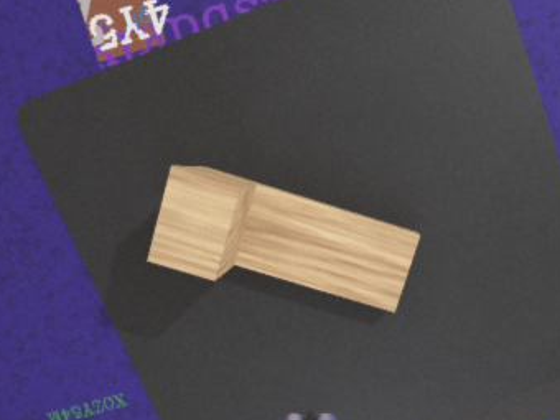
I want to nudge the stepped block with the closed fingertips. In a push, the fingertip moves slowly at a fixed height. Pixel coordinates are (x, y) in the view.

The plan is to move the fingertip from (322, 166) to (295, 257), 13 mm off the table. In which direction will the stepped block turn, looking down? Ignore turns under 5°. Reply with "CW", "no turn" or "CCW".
CW
